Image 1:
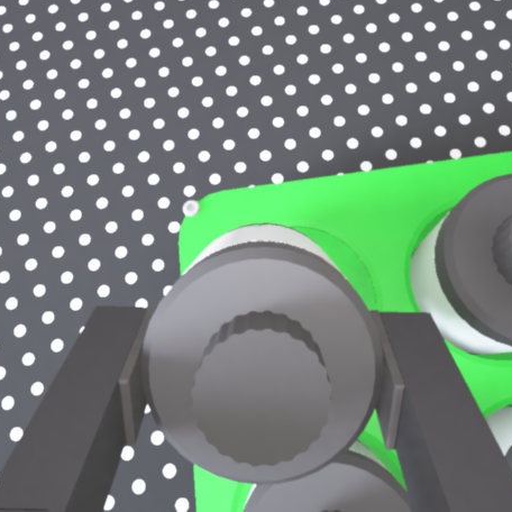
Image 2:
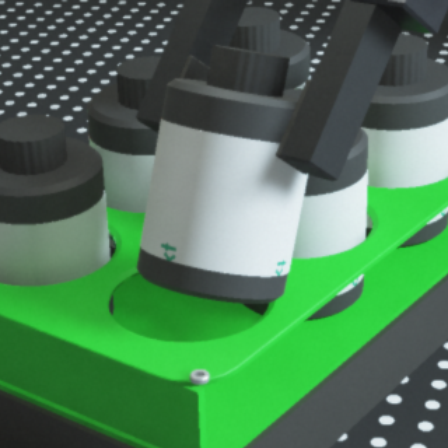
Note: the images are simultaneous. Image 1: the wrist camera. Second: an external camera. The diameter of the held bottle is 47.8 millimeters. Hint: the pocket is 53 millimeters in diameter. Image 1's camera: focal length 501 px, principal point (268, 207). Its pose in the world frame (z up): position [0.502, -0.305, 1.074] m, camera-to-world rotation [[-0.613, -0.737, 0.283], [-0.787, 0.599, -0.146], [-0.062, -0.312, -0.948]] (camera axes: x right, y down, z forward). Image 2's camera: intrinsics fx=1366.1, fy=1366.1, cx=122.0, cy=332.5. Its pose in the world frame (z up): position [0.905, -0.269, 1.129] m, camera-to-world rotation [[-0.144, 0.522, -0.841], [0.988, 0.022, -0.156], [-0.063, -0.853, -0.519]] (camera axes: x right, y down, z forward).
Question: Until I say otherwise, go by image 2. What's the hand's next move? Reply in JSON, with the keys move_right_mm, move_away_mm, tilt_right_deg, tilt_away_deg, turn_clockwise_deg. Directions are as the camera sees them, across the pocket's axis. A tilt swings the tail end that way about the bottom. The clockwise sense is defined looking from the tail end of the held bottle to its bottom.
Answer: {"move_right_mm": -6.7, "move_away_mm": 7.5, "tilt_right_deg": -12, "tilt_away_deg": -18, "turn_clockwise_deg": 0}
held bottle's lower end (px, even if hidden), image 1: (263, 297)
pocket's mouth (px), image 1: (295, 302)
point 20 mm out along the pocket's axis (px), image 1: (295, 293)
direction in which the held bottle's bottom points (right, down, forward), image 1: [0.00, -0.05, 1.00]
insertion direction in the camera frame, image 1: [0.06, 0.31, 0.95]
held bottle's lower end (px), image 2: (209, 285)
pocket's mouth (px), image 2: (188, 296)
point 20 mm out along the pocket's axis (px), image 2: (186, 242)
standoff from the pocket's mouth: 8.2 mm
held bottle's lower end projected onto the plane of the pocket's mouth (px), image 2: (209, 307)
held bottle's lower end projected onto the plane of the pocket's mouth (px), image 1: (265, 300)
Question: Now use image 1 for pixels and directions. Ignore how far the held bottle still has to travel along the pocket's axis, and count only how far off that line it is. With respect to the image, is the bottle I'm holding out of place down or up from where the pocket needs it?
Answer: up
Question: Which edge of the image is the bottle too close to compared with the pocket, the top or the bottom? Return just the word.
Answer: top
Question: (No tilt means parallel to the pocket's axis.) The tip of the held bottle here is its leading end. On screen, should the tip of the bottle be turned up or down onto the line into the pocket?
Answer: down
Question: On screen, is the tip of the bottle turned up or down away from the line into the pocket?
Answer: up
